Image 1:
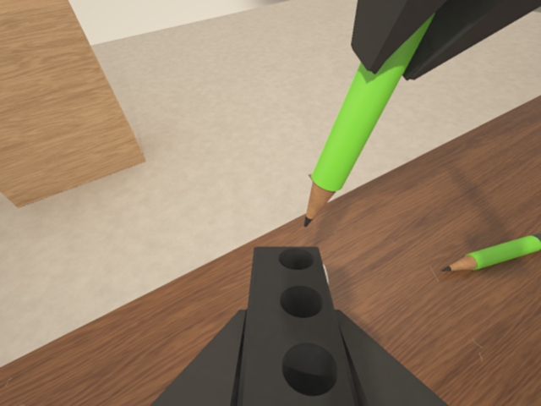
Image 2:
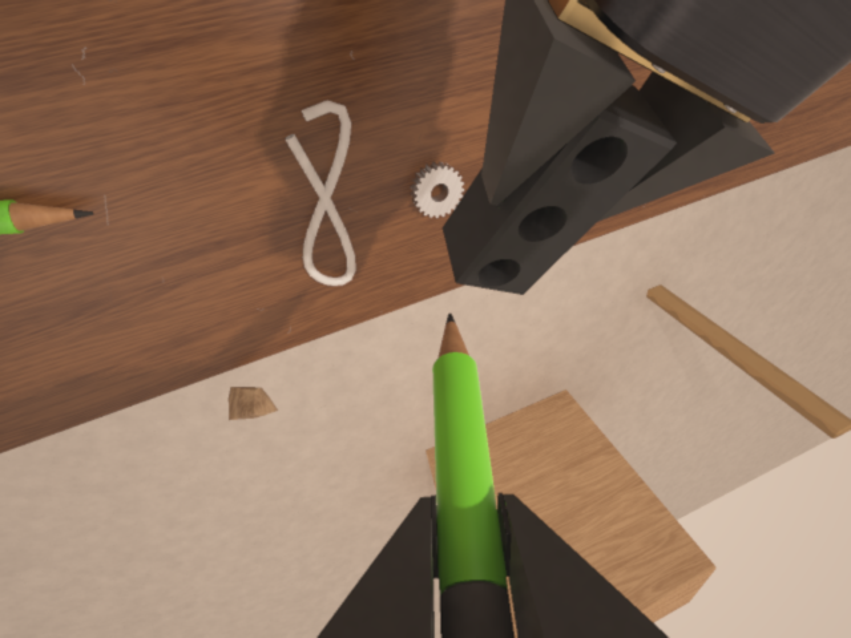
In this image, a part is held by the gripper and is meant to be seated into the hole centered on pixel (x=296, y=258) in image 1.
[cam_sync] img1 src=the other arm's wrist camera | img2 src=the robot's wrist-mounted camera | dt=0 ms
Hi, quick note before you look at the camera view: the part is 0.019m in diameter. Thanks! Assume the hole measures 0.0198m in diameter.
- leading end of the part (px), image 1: [305, 226]
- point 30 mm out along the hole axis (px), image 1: [298, 210]
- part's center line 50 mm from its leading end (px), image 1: [335, 162]
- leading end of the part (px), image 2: [449, 314]
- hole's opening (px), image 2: [498, 273]
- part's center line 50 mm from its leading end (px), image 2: [456, 390]
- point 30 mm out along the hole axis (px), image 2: [516, 329]
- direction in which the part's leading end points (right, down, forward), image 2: [-0.02, -0.62, 0.78]
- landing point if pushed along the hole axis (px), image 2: [449, 311]
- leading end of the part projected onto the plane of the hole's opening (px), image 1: [305, 228]
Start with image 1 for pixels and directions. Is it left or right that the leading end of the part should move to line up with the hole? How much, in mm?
left, 4 mm
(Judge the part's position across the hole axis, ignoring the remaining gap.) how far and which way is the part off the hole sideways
4 mm right
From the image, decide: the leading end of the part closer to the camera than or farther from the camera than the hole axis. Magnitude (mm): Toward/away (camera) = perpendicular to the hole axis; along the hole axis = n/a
farther, 33 mm
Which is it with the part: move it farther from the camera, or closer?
Move it closer to the camera, 33 mm.
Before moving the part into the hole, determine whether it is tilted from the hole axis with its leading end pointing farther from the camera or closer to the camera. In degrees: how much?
farther, 12°
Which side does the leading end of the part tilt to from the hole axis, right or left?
left
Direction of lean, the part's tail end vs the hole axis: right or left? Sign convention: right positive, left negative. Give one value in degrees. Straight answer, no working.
17
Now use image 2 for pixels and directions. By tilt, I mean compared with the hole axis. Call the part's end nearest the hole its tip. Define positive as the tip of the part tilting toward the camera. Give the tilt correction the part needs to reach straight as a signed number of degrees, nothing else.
20
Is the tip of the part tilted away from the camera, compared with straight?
Yes
